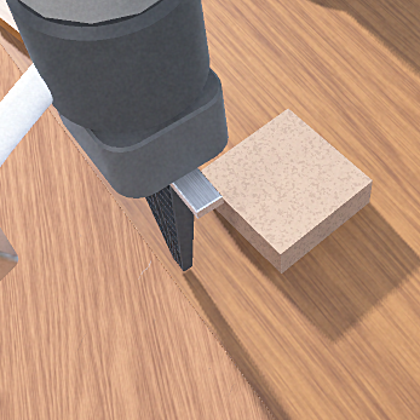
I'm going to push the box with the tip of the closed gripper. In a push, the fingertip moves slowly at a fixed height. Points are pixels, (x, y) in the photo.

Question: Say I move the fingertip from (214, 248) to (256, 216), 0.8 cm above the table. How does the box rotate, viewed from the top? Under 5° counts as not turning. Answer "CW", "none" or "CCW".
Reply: none
